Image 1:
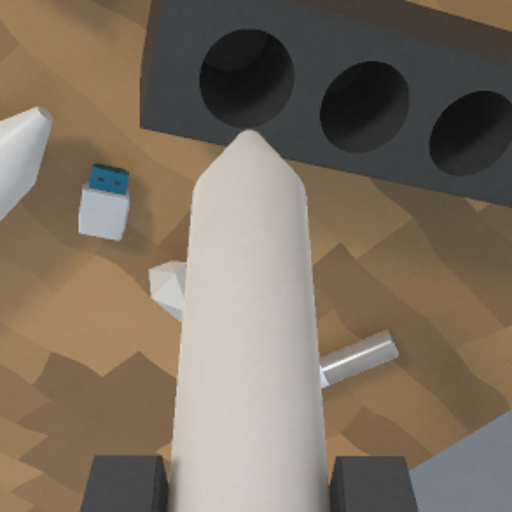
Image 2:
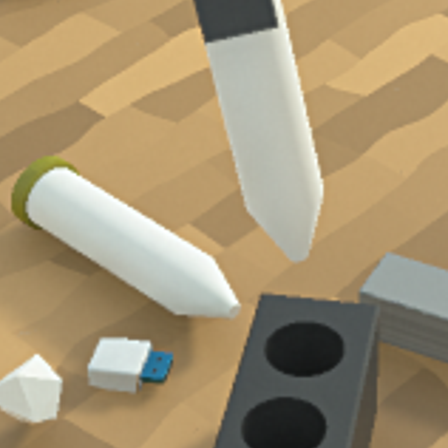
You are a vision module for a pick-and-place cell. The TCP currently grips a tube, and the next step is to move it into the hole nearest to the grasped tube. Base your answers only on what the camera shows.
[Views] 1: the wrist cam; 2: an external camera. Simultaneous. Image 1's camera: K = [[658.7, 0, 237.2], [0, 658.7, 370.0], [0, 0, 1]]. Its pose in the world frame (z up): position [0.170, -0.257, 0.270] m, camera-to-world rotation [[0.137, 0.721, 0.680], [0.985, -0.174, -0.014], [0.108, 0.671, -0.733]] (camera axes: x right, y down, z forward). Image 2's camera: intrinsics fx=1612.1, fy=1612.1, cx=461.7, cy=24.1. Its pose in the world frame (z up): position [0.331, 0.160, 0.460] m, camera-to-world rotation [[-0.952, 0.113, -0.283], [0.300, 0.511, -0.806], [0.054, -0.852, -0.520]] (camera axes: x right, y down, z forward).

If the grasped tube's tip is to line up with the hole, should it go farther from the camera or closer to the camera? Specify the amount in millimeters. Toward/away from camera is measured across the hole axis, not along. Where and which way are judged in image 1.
Closer, 0.4 mm
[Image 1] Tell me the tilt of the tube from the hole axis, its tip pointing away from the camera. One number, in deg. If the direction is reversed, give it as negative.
-8
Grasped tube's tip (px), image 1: (249, 141)
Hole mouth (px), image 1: (246, 80)
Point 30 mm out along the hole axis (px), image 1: (261, 122)
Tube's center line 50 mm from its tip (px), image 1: (249, 290)
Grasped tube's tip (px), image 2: (299, 256)
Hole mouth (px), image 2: (304, 348)
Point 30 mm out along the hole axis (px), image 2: (304, 281)
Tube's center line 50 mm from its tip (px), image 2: (267, 126)
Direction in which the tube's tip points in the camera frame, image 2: [0.15, 0.88, 0.44]
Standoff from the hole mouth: 37.6 mm
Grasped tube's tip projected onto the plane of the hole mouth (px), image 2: (298, 341)
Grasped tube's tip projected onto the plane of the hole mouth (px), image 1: (233, 87)
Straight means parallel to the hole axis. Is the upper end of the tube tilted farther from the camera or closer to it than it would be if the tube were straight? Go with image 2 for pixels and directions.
farther
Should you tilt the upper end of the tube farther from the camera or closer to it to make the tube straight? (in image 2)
closer
